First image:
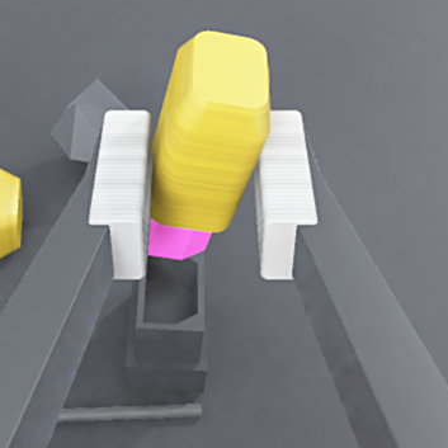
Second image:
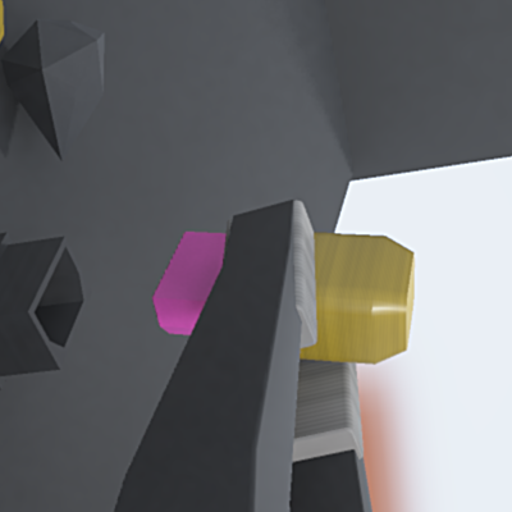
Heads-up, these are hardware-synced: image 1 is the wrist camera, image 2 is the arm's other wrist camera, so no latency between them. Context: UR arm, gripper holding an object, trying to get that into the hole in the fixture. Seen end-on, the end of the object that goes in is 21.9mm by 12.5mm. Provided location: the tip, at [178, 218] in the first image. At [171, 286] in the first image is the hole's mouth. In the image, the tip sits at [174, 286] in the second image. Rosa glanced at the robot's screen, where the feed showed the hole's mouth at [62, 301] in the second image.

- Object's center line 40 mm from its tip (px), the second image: [364, 298]
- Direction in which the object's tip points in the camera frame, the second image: [-0.98, -0.06, 0.21]
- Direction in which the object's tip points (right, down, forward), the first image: [-0.22, 0.62, 0.75]

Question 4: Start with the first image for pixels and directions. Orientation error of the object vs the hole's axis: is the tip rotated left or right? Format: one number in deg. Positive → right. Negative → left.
-8.0
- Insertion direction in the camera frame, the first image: [-0.09, 0.73, 0.68]
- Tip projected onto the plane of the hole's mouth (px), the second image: [62, 301]
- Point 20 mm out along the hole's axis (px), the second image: [149, 289]
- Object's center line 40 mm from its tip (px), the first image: [218, 102]
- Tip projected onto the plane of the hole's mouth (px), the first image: [171, 286]

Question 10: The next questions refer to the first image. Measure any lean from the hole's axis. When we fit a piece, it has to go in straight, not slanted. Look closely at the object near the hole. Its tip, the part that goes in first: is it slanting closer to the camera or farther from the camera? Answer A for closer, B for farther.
B

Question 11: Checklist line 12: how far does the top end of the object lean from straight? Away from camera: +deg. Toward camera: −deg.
-6.8°
